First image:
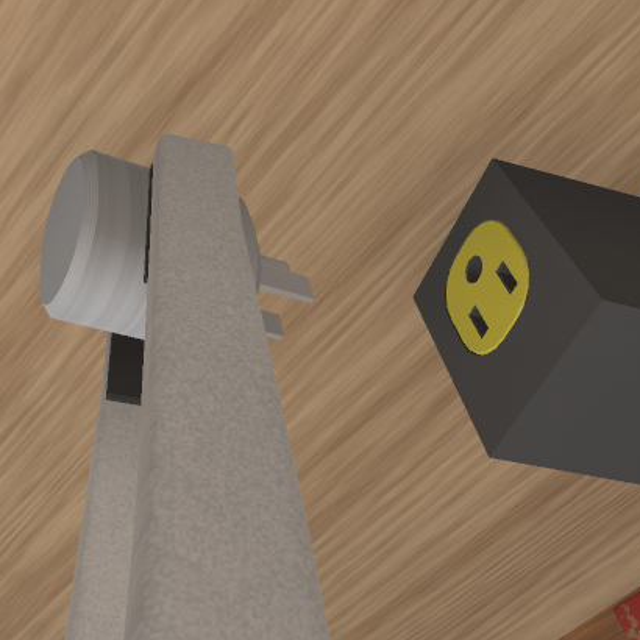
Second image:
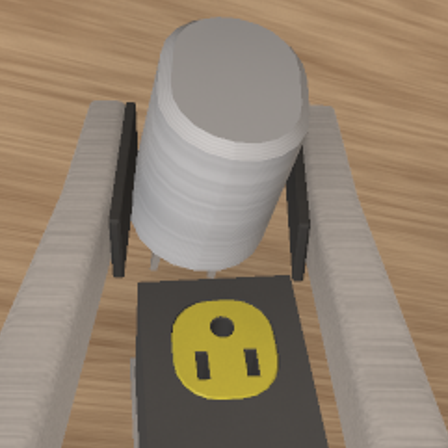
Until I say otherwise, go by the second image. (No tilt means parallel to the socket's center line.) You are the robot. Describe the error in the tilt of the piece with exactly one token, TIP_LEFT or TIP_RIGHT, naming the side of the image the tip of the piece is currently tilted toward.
TIP_LEFT
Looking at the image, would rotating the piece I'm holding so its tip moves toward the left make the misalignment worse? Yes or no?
Yes
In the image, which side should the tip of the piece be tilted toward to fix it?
Right
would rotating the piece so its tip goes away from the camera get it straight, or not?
no
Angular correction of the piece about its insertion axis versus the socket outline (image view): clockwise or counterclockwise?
counterclockwise
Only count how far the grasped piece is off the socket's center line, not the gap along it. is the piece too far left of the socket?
yes
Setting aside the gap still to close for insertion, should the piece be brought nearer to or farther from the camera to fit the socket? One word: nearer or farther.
farther
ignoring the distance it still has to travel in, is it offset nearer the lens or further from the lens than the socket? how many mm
nearer the lens, 2.3 mm
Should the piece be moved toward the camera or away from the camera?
away from the camera
